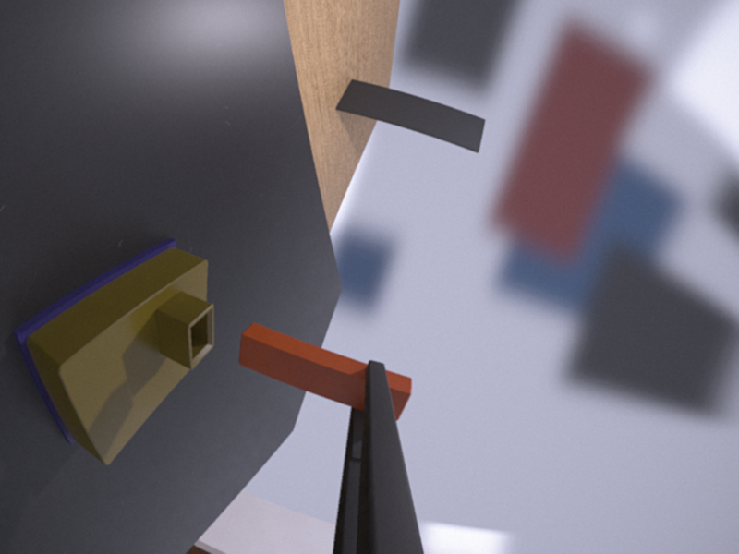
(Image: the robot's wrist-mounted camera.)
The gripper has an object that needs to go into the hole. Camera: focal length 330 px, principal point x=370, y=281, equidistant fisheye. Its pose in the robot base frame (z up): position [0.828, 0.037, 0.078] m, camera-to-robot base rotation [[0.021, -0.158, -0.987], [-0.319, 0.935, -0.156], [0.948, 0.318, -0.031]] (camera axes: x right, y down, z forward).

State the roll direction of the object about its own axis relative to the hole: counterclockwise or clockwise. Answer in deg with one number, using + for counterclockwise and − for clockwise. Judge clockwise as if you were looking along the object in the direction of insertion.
-5
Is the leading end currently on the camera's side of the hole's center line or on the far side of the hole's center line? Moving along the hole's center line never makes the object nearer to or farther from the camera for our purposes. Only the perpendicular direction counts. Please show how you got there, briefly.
Leading end at x=244, y=342, hole at x=202, y=337
Gap along the axis ≈ 18.2 mm
Pushed straight in, it lands at x=211, y=328
Its miss has a component of 5.1 px away from the camera
Scale that way ≈ 0.92 px/mm
Offset = 5.1 / 0.92 = 5.5 mm
Final answer: far side
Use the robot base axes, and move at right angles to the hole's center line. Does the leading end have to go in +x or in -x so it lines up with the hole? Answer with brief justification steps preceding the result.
Move down in the image ≈ 5.7 mm, along [0.17, 0.99, 0.00]
Move away from the camera ≈ -5.5 mm, along [-0.99, 0.17, 0.00]
x: 5.7 × 0.17 + -5.5 × -0.99 = 6.4 mm
Final answer: +x
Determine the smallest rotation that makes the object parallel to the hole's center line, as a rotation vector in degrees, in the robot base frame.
[0, 0, 0]
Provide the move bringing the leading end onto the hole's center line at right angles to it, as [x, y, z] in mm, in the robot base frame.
[6.4, 4.7, 0.0]
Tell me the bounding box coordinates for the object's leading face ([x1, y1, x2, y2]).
[238, 324, 251, 361]
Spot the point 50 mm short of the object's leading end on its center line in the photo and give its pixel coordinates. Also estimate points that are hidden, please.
x=349, y=382
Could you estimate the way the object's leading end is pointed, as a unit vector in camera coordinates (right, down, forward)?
[-0.95, -0.32, 0.03]
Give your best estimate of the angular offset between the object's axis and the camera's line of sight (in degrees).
71°
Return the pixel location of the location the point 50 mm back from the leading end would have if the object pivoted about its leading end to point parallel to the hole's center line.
x=349, y=382
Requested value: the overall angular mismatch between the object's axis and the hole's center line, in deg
0°
